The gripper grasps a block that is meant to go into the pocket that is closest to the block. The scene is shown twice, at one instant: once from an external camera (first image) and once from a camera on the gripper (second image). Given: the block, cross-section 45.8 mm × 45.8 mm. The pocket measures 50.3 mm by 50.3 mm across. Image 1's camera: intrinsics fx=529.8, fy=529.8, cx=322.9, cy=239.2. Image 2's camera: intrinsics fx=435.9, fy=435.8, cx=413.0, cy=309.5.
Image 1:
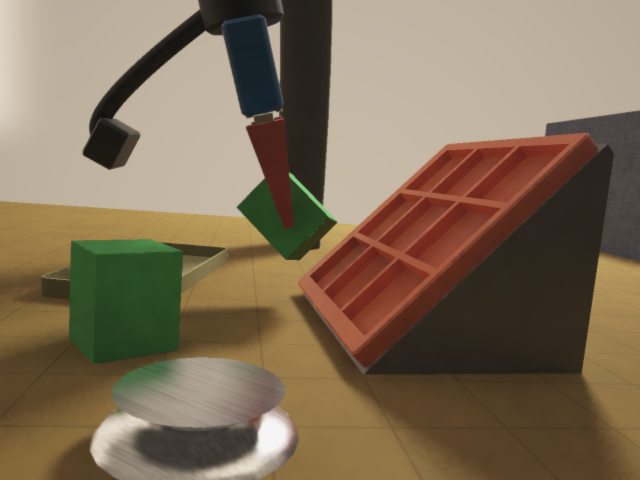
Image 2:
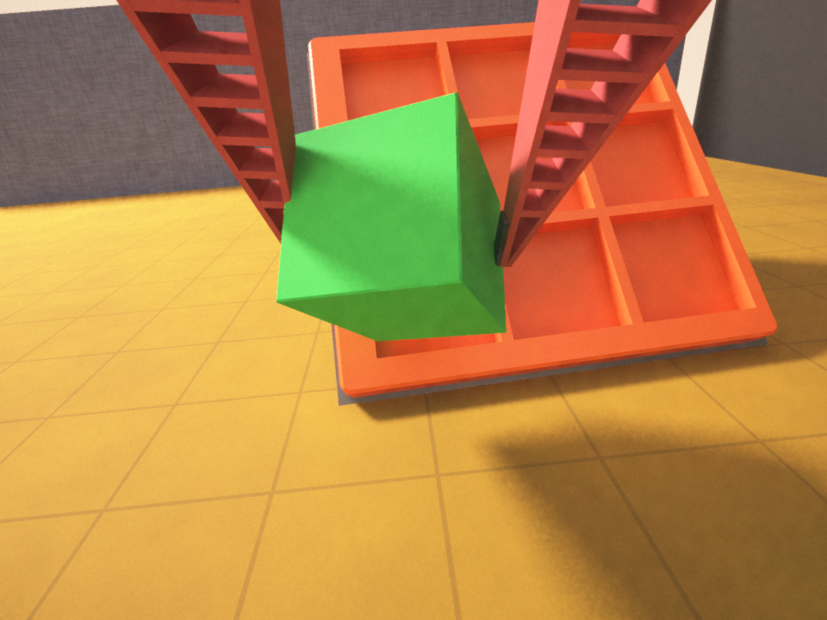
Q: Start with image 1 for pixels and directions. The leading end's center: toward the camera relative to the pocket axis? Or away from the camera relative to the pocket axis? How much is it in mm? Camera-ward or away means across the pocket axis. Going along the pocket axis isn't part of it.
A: 0 mm
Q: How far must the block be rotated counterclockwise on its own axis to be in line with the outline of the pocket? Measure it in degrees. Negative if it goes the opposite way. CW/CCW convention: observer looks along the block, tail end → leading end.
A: 9.4
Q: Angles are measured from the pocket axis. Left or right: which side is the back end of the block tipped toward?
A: Left
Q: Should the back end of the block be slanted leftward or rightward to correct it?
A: It should be slanted rightward.
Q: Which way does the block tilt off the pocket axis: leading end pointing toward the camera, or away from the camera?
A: toward
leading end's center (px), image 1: (313, 240)
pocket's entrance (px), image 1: (338, 261)
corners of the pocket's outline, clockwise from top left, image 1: (309, 276), (353, 236), (370, 244), (322, 289)
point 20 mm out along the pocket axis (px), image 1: (322, 243)
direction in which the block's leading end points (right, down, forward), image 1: [0.68, 0.71, -0.16]
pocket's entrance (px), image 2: (430, 291)
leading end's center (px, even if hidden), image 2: (438, 273)
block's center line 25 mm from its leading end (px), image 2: (412, 247)
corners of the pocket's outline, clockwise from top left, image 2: (362, 243), (478, 230), (502, 341), (376, 358)
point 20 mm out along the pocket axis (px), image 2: (434, 271)
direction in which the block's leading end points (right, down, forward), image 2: [0.35, 0.23, 0.91]
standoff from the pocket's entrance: 27 mm
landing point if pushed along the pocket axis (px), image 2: (431, 299)
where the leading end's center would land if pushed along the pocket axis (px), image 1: (335, 264)
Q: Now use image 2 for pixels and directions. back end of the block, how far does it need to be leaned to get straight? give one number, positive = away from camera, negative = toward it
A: +9.6°
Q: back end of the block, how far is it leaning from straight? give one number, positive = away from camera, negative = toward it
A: -9.6°
